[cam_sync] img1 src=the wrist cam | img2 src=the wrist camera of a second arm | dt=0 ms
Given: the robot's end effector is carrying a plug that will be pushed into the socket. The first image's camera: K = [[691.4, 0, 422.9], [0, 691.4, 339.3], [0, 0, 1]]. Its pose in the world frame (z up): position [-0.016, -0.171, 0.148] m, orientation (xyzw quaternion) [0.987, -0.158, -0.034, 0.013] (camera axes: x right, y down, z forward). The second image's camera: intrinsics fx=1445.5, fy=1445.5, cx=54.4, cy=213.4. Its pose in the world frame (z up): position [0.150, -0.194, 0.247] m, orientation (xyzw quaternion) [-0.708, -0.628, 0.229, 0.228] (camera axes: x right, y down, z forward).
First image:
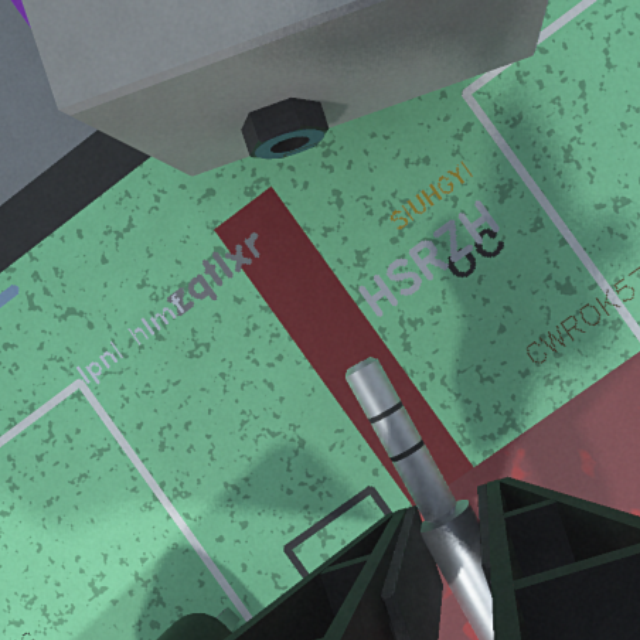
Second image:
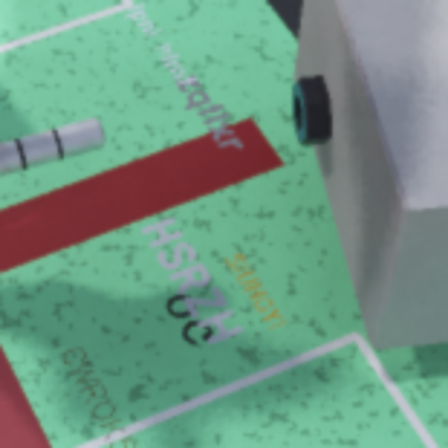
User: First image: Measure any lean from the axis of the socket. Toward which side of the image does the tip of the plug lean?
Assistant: Left
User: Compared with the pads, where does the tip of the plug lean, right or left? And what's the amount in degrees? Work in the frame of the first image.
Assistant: left, 11°
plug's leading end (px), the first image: (358, 363)
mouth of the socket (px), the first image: (290, 144)
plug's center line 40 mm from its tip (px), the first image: (471, 565)
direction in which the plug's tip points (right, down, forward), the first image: [-0.48, -0.88, -0.03]
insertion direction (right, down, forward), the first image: [-0.31, -0.95, -0.02]
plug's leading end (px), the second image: (103, 131)
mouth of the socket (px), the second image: (298, 112)
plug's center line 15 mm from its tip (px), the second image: (30, 152)
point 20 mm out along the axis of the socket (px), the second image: (198, 123)
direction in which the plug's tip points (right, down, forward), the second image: [0.96, -0.27, 0.12]
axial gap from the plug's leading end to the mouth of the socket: 38.9 mm
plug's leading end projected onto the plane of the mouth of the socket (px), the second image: (297, 110)
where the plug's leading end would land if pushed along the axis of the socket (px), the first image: (286, 146)
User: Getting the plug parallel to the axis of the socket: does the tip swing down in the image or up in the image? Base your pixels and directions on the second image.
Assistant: down
